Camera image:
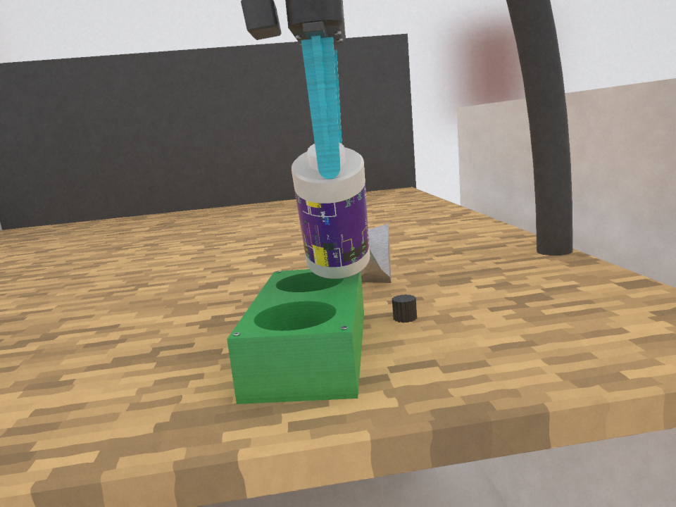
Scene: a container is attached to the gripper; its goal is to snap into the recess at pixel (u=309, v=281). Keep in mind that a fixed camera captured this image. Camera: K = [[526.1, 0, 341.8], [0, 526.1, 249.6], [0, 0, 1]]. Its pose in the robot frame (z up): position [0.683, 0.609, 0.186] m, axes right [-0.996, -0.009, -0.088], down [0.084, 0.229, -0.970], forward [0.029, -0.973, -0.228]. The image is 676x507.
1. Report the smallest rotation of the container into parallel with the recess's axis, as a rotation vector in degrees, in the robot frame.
[25, 0, 0]

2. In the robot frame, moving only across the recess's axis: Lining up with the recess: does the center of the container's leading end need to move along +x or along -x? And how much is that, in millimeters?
+x, 27 mm

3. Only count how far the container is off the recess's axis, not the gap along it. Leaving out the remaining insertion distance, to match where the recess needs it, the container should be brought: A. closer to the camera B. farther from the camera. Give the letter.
A

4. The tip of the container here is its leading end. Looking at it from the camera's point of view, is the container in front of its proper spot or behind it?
behind

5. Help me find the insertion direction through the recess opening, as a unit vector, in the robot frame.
[0.00, 0.00, -1.00]

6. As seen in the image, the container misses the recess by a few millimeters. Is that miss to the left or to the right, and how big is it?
To the right, 29 mm

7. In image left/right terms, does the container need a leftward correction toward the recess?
Yes

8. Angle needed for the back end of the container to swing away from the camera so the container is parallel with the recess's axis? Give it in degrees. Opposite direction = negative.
25

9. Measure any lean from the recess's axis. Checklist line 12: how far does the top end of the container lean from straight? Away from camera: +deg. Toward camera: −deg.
-25°

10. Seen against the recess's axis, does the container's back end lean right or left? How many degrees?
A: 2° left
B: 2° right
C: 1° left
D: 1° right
A

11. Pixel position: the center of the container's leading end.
(338, 259)

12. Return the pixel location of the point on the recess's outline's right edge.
(343, 277)

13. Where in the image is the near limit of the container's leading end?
(341, 278)

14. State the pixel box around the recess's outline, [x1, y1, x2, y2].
[275, 271, 343, 292]

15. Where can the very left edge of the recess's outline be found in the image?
(275, 284)

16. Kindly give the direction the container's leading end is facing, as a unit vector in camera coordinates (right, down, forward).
[0.08, 0.78, 0.61]

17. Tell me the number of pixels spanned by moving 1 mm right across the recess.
1.1

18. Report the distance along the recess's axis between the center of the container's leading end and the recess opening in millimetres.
14 mm

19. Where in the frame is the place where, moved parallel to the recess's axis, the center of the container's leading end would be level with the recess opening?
(339, 273)
